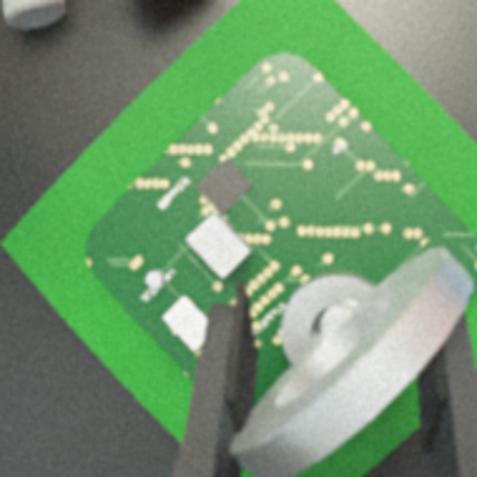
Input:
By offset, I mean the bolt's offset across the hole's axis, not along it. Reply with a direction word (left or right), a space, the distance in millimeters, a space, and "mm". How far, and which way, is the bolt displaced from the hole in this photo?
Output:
right 2 mm

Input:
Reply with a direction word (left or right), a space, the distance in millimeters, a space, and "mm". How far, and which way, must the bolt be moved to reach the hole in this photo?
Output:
left 2 mm

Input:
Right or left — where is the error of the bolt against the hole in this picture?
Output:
Right

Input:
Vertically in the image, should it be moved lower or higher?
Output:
Lower
